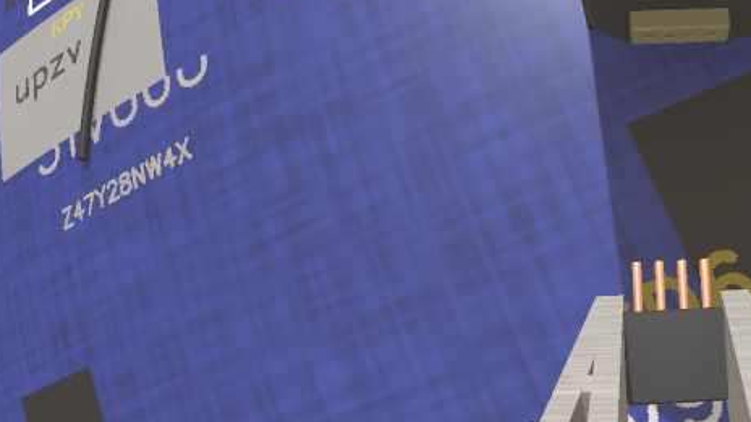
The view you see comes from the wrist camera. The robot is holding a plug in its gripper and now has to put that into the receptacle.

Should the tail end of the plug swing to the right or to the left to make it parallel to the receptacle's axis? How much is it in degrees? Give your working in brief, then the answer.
Leading end at (670, 261)
20 mm back along its center line: (677, 389)
If it were straight, that would be at (676, 389)
The difference has a component of 1.3 px to the right
At about 6.59 px/mm, that's 1.3 / 6.59 = 0.2 mm
Its tail end leans asin(0.2 / 20) = 1° that way, so its leading end points to the left
Answer: 1° left
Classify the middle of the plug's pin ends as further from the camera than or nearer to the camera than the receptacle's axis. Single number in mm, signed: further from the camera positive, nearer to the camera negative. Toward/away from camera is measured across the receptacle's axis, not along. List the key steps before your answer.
Leading end at (670, 261), receptacle at (679, 36)
Gap along the axis ≈ 39.0 mm
Pushed straight in, it lands at (659, 30)
Its miss has a component of 6.2 px nearer to the camera
Scale that way ≈ 2.36 px/mm
Offset = 6.2 / 2.36 = 2.6 mm
Answer: -2.6
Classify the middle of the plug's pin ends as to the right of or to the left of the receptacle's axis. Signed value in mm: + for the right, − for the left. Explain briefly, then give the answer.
Leading end at (670, 261), receptacle at (679, 36)
Gap along the axis ≈ 39.0 mm
Pushed straight in, it lands at (659, 30)
Its miss has a component of 20.4 px to the left
Scale that way ≈ 5.82 px/mm
Offset = 20.4 / 5.82 = 3.5 mm
Answer: -3.5
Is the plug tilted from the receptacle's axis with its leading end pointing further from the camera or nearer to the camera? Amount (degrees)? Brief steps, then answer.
If it were straight, the plug would be seen about 84° from end-on
It's seen about 78° from end-on
Its tail end leans 84 - 78 = 6° nearer to the camera, so its leading end points further from the camera
Answer: 6° further
